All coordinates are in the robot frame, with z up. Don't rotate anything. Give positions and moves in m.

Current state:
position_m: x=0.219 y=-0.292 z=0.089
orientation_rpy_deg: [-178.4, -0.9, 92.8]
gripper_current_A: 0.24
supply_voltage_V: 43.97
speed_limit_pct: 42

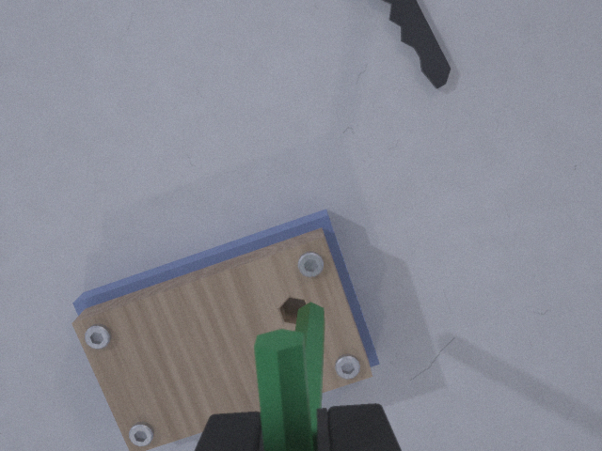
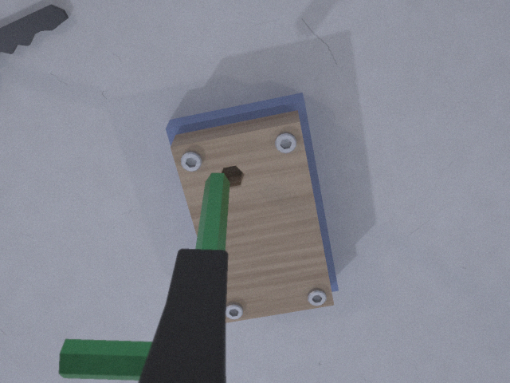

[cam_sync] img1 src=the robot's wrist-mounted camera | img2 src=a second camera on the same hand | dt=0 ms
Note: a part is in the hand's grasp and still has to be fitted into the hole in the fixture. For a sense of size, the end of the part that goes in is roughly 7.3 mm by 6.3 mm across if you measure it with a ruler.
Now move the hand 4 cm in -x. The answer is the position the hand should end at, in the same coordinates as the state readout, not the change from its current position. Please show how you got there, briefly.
Now at x=0.219 y=-0.292 z=0.089
Move by x=-0.040 y=0.000 z=0.000
x: 0.219 - 0.040 = 0.179
y: -0.292 + 0.000 = -0.292
z: 0.089 + 0.000 = 0.089
So: x=0.179 y=-0.292 z=0.089
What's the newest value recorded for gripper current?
0.24 A
